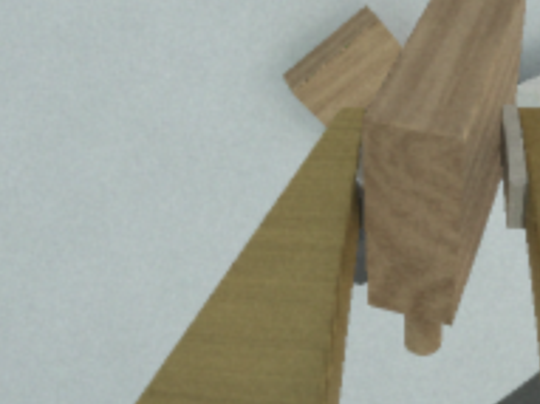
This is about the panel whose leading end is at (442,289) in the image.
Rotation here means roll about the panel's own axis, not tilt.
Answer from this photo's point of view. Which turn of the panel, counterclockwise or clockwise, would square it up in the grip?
counterclockwise
